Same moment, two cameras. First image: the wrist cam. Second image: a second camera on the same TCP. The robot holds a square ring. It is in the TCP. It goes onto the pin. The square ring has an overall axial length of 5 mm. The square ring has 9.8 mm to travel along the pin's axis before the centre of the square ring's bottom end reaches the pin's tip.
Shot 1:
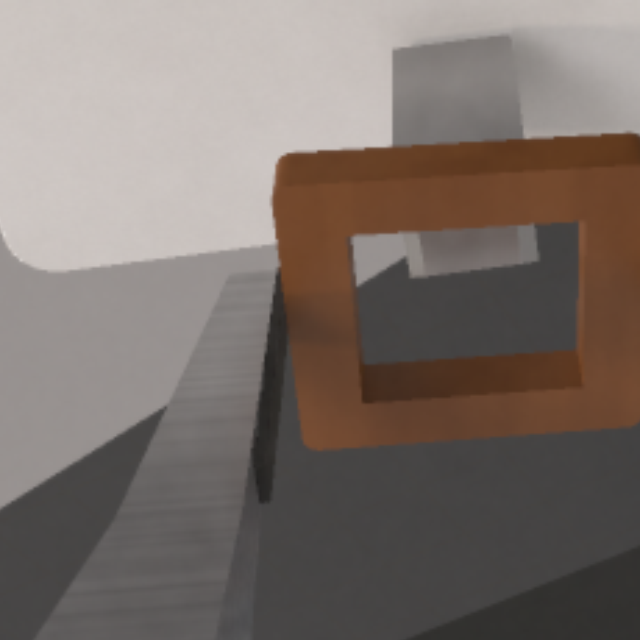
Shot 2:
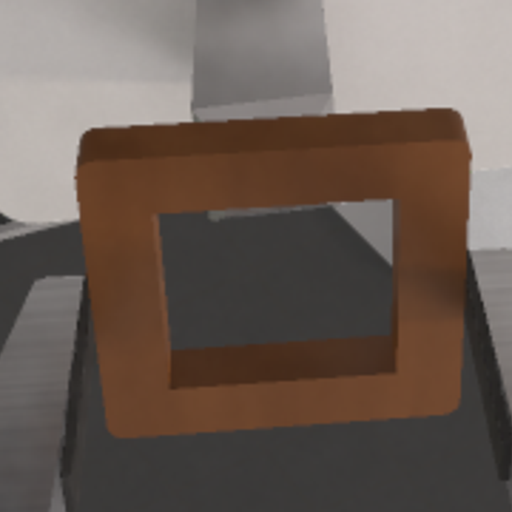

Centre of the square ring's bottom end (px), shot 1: (468, 278)
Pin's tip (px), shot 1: (468, 235)
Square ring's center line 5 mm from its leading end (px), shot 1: (470, 314)
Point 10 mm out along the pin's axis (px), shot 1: (473, 304)
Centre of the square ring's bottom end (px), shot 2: (278, 259)
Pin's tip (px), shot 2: (270, 169)
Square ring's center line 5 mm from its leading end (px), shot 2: (280, 296)
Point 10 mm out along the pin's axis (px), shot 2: (272, 232)
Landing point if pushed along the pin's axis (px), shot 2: (275, 197)
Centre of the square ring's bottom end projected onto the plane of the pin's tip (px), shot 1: (463, 211)
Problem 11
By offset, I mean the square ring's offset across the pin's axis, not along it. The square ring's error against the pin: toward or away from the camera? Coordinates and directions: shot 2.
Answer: Away
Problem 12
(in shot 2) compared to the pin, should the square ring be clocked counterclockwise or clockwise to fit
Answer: counterclockwise
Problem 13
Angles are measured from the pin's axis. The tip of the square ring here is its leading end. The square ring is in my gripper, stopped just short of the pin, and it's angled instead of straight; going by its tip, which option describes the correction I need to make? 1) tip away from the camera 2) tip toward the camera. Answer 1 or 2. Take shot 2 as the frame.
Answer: 1
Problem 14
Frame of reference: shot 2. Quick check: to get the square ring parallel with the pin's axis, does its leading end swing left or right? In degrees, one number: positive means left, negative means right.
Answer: -1
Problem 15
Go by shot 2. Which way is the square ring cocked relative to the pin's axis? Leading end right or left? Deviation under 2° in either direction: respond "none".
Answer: none
